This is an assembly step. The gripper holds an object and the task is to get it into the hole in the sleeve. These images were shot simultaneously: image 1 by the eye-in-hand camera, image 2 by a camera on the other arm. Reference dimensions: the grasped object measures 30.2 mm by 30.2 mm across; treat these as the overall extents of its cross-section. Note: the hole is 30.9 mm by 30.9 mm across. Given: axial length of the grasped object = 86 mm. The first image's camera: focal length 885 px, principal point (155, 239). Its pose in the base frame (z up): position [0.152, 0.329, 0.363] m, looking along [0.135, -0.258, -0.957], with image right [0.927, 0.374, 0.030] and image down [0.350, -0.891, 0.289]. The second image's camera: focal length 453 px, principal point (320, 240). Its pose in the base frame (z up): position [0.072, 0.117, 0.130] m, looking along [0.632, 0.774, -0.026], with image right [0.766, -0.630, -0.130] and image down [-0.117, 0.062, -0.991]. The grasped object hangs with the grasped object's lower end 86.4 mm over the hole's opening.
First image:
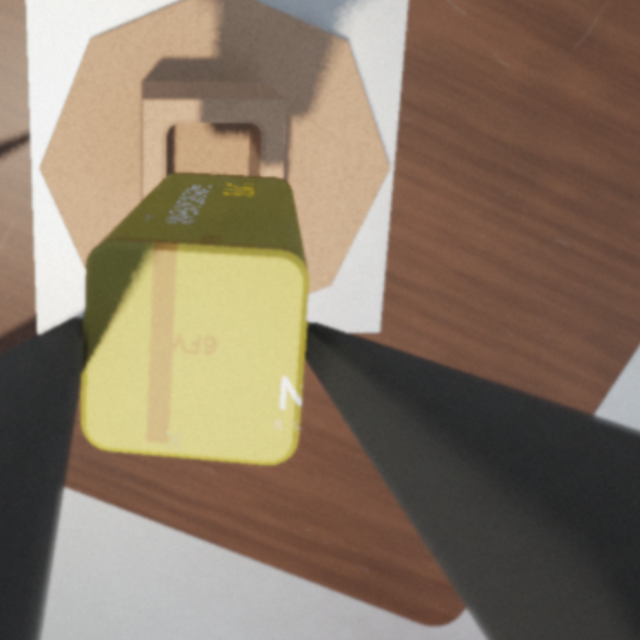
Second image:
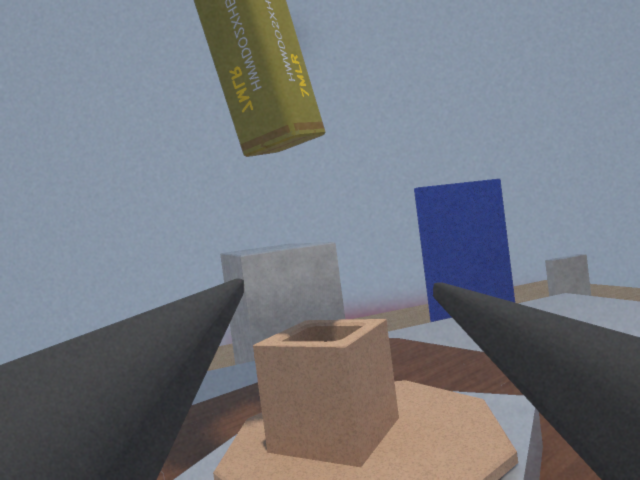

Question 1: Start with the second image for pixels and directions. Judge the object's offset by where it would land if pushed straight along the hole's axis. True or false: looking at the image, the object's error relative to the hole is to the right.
False
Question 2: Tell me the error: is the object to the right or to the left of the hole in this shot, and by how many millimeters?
To the left, 5.4 millimeters
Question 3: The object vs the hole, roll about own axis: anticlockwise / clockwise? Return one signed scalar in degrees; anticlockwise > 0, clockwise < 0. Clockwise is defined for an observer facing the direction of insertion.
-1
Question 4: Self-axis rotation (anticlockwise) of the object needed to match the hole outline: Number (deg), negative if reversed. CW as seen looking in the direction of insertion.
1
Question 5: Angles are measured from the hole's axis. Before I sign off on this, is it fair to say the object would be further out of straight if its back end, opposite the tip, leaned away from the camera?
No
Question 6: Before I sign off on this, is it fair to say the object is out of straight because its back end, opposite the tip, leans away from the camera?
No
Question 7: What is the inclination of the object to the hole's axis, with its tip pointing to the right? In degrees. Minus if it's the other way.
10
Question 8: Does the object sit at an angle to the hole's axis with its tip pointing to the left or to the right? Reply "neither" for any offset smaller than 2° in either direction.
Right
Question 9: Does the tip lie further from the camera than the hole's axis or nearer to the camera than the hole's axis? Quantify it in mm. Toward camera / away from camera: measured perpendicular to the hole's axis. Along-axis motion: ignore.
Nearer, 3.4 mm
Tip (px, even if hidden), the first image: (223, 239)
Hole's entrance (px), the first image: (213, 170)
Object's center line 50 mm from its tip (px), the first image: (209, 291)
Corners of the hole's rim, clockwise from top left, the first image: (166, 123), (262, 123), (258, 216), (165, 216)
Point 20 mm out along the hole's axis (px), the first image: (219, 184)
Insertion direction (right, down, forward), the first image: [-0.03, -0.29, 0.96]
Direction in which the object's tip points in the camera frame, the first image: [0.13, -0.18, 0.97]
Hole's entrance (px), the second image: (322, 331)
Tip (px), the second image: (286, 145)
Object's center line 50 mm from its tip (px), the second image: (251, 34)
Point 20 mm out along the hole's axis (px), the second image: (316, 288)
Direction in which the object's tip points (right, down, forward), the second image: [0.29, 0.95, 0.11]
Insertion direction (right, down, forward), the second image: [0.13, 0.99, 0.03]
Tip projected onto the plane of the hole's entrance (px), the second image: (311, 334)
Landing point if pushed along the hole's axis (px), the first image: (196, 162)
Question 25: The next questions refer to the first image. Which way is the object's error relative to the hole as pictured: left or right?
Left
